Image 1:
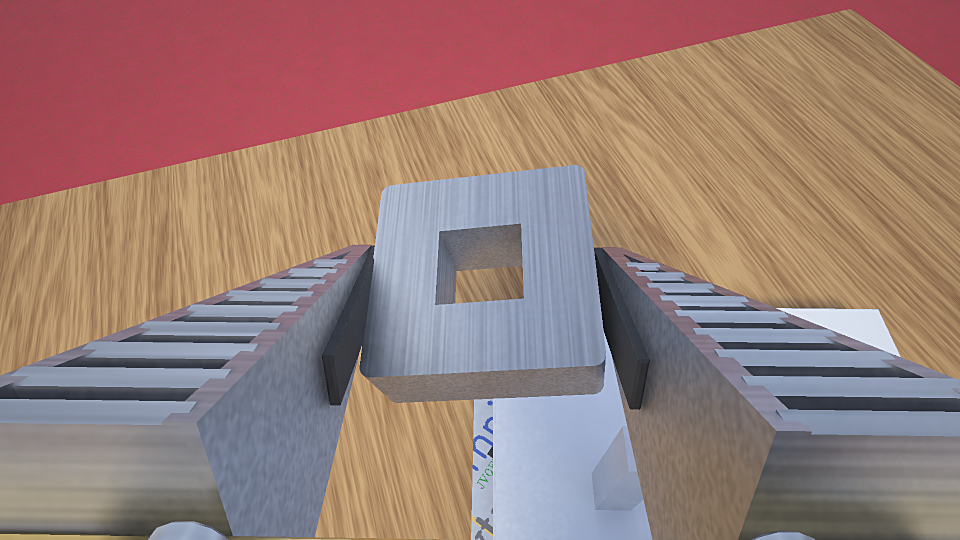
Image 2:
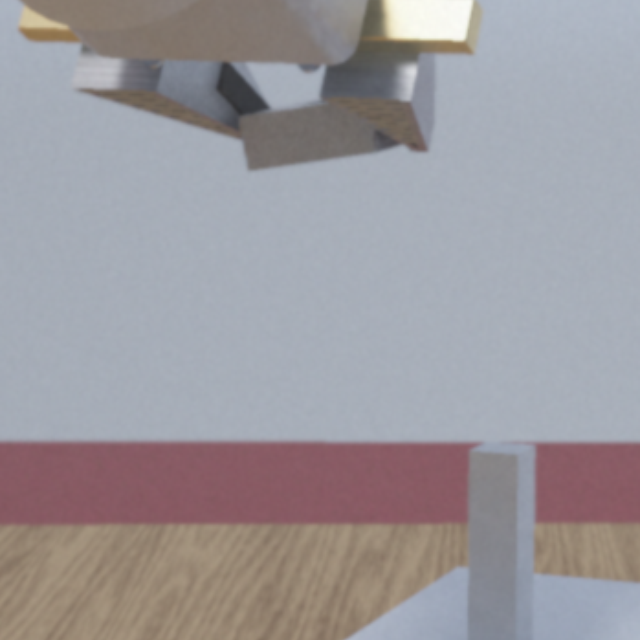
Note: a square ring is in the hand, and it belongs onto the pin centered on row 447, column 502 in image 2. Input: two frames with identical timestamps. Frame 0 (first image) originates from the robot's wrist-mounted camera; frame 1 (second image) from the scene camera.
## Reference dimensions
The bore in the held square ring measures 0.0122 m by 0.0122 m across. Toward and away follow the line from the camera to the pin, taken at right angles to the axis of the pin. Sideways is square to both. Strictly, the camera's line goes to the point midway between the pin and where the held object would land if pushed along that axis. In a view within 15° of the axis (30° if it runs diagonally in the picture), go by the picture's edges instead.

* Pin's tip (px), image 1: (648, 448)
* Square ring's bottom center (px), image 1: (492, 301)
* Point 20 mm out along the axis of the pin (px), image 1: (671, 422)
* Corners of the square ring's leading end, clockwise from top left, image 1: (404, 228), (584, 210), (605, 394), (387, 403)
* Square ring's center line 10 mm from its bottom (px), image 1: (481, 270)
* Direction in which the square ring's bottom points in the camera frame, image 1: [0.18, 0.50, 0.85]
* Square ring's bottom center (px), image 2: (341, 153)
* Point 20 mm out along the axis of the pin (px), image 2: (503, 358)
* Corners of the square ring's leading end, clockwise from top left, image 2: (245, 171), (307, 153), (433, 135), (378, 152)
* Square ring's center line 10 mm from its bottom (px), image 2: (333, 108)
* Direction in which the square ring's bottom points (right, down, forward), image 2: [0.16, 0.97, 0.18]
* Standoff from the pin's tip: 64 mm
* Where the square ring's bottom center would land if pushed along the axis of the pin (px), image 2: (342, 431)
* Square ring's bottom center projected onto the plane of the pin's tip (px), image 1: (488, 429)

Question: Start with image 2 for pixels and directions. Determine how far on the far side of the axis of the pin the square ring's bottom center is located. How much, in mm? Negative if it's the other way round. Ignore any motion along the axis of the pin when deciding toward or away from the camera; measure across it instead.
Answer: 19

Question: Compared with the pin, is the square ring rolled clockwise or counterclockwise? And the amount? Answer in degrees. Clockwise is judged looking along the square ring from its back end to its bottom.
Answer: 0 degrees

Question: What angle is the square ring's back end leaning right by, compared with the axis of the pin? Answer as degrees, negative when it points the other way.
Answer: -11

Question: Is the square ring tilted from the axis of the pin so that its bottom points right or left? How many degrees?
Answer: 11 degrees right
